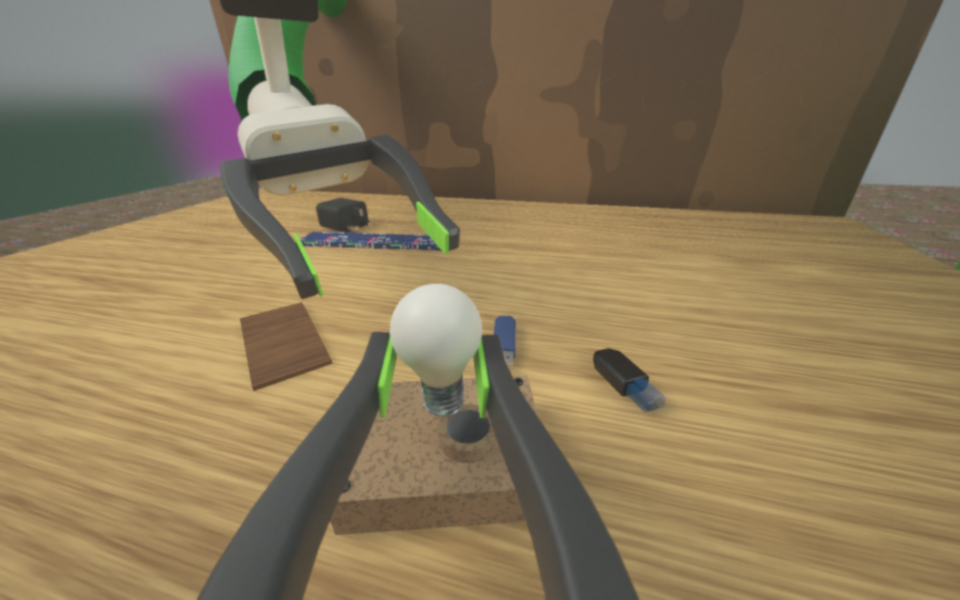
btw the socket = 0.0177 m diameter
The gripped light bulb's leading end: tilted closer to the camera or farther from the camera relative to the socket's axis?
Farther
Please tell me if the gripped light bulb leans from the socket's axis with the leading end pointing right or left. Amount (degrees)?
1° right
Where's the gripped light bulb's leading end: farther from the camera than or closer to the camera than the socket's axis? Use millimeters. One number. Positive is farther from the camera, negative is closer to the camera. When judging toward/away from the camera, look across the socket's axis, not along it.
7.3
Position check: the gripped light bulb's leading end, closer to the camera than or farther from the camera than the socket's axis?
Farther
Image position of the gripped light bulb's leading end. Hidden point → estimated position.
x=444, y=401
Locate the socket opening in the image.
x=468, y=425
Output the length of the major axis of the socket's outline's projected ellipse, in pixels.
43
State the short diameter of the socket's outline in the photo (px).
33
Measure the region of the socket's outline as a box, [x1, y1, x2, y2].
[446, 409, 489, 443]
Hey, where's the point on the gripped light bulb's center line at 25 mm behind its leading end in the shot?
x=439, y=354
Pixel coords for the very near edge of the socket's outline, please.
x=469, y=443
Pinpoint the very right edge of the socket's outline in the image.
x=489, y=423
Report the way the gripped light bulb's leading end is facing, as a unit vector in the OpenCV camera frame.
[0.02, 0.85, 0.53]
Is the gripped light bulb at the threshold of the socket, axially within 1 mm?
No
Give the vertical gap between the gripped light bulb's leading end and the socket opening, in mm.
7.2
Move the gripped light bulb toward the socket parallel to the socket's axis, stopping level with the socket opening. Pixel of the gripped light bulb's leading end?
x=445, y=414
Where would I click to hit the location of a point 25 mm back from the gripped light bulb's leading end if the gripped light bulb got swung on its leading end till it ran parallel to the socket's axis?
x=440, y=352
